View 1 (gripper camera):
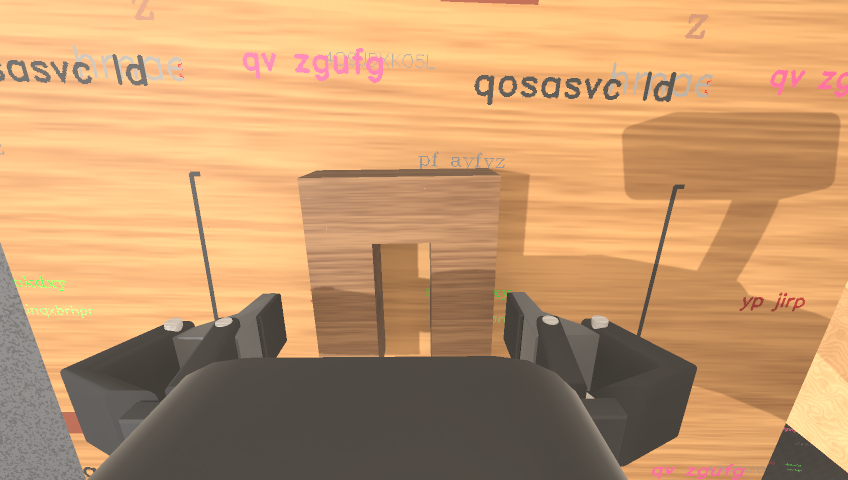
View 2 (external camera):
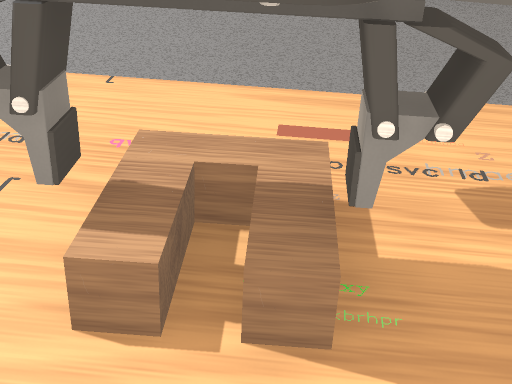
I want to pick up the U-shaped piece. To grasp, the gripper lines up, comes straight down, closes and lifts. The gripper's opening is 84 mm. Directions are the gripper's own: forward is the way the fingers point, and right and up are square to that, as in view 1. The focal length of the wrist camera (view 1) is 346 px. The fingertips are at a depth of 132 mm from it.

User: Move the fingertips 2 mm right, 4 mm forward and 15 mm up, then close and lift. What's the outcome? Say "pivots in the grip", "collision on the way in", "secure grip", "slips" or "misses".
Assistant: misses

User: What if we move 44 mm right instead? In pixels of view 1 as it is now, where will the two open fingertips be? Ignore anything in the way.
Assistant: [400, 316] and [619, 315]

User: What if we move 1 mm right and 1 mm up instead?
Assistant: [287, 316] and [508, 314]

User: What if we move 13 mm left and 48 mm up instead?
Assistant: [227, 192] and [475, 191]

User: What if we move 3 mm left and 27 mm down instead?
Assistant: [284, 377] and [492, 375]
